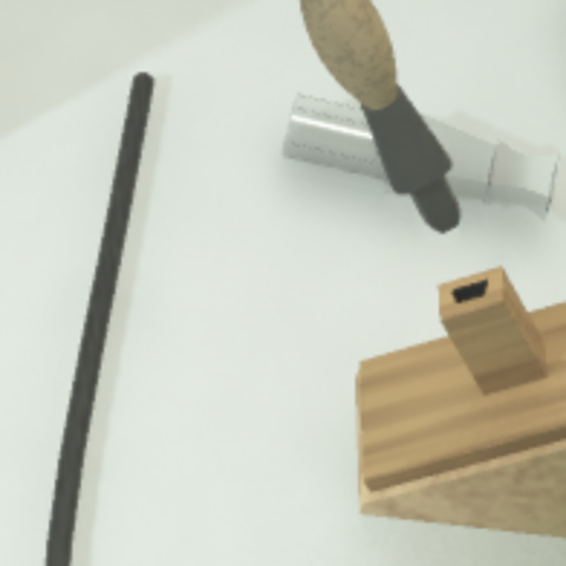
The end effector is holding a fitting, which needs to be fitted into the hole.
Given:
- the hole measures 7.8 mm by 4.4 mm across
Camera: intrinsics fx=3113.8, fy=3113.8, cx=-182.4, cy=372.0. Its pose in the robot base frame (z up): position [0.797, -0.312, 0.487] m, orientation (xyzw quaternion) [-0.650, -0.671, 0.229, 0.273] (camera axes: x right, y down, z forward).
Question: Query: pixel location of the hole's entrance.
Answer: (470,292)
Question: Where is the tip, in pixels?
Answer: (448,226)
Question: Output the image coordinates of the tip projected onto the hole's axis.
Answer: (436,233)
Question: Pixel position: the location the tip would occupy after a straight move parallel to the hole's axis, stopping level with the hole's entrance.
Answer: (482,285)
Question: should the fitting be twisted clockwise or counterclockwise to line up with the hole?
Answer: clockwise
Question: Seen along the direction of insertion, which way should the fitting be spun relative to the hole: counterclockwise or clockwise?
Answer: It should be spun clockwise.
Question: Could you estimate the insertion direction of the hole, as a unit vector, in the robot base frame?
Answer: [0.05, 0.55, -0.83]
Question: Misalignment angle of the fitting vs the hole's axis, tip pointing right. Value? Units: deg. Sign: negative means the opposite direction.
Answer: -1
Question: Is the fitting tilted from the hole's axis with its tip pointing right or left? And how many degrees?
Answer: left, 1°
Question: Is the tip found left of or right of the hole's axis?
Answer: right
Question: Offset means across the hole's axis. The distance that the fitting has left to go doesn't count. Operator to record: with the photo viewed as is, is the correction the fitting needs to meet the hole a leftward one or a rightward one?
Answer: Leftward
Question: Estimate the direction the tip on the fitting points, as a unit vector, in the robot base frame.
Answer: [0.07, 0.53, -0.84]
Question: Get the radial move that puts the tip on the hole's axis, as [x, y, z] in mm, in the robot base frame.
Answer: [0.6, -2.2, -1.4]
